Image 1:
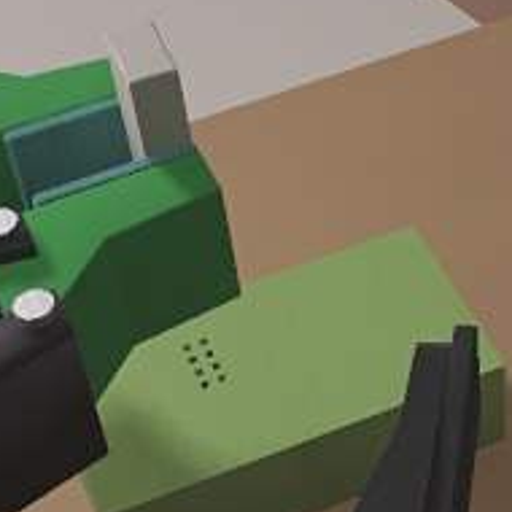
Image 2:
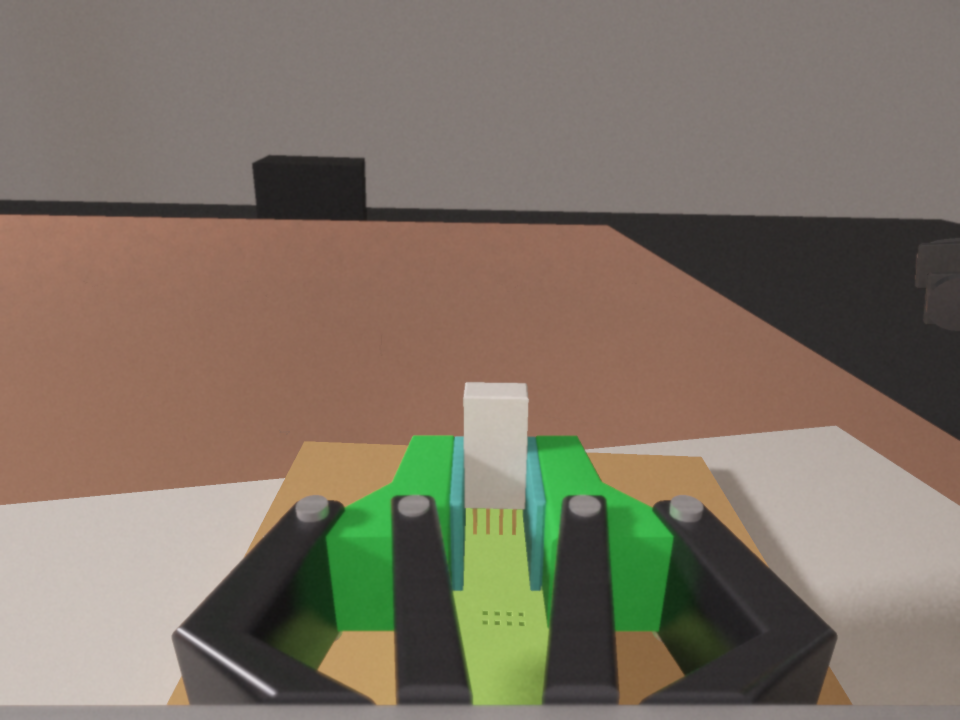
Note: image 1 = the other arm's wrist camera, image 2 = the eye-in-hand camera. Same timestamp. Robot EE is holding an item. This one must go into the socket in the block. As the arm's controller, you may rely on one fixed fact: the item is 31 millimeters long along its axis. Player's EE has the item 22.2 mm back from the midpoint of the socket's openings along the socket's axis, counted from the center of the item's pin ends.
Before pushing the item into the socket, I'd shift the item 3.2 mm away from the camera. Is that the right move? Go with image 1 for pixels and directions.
Not yet. That move goes the wrong way. Swing the item's back end 2.4° towards the camera, pivoting on its bottom. Move the item 3.2 mm towards the camera. Then push it straight in.
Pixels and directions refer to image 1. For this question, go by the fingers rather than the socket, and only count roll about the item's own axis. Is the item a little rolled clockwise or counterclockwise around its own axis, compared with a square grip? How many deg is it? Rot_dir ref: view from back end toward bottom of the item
clockwise, 2.0°
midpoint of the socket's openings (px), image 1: (204, 362)
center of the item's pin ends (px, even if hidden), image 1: (180, 236)
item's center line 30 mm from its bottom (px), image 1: (140, 53)
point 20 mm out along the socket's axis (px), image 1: (184, 265)
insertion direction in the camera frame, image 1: [0.05, 0.65, 0.76]
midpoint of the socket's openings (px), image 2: (503, 617)
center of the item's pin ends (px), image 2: (494, 529)
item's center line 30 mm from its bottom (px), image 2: (496, 392)
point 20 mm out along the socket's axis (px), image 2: (509, 541)
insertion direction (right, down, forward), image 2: [-0.04, 0.92, 0.39]
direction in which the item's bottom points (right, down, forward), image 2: [0.00, 0.92, 0.39]
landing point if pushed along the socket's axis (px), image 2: (489, 614)
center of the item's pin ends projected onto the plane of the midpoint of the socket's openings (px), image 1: (203, 346)
